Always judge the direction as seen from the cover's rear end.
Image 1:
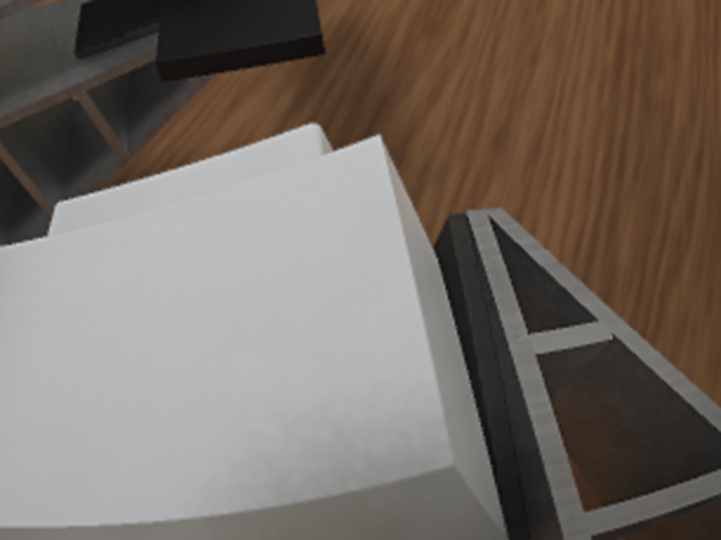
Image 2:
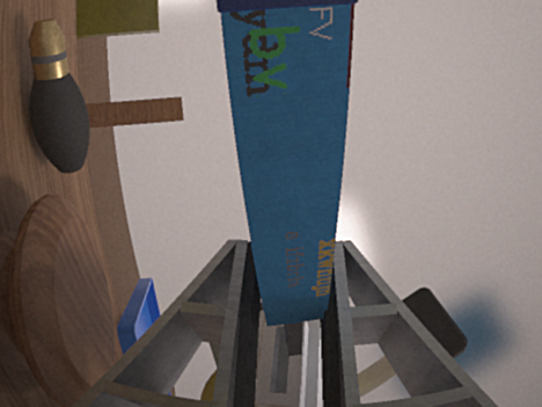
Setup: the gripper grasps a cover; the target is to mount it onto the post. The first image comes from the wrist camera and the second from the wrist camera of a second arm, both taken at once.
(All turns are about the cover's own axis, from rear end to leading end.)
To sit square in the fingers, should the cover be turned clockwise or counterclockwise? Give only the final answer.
Clockwise

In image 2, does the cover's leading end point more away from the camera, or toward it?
Toward

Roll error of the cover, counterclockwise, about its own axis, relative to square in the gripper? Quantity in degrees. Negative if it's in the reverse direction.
+26

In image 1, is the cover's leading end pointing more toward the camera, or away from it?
Away
